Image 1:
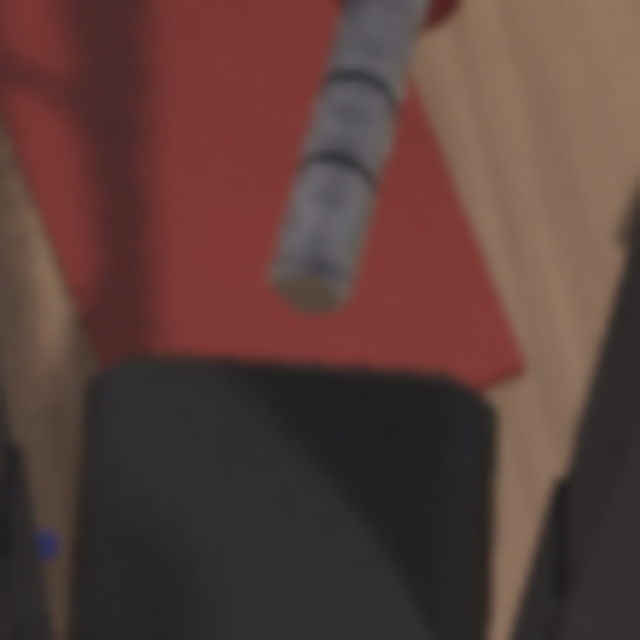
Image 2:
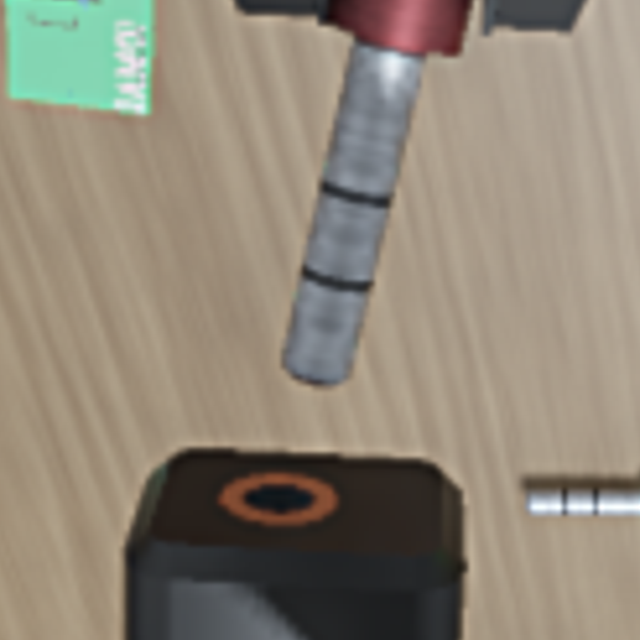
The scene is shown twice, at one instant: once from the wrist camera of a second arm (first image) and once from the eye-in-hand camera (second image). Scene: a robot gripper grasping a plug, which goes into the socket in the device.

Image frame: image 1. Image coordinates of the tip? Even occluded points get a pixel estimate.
(307, 294)

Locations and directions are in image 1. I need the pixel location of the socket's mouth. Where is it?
(263, 437)

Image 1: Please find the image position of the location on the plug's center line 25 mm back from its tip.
(379, 24)

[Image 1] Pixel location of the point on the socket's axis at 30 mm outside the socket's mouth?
(284, 74)

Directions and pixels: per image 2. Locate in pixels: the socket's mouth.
(279, 498)

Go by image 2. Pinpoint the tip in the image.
(313, 378)

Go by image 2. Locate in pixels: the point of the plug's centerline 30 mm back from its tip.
(392, 37)

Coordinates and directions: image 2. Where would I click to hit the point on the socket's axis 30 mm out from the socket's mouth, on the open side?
(288, 171)

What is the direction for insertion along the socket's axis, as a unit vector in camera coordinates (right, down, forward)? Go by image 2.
[-0.06, 0.92, 0.38]

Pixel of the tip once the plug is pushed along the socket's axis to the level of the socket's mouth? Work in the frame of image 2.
(309, 500)

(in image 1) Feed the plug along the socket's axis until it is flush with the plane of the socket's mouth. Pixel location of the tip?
(299, 439)

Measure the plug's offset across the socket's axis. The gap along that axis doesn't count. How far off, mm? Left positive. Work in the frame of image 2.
-2.7 mm

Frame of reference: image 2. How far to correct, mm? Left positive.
2.7 mm

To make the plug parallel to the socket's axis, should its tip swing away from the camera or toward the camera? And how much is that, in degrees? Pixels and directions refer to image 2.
away, 4 degrees

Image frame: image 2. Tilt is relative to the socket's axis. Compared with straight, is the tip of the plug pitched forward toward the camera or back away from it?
The tip is pitched forward toward the camera.

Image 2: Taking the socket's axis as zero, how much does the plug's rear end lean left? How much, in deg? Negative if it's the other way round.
-11

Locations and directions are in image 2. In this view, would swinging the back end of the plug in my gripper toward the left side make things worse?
No

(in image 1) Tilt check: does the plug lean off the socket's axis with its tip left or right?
left

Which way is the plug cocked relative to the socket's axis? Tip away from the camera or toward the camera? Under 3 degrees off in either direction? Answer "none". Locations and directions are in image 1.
toward
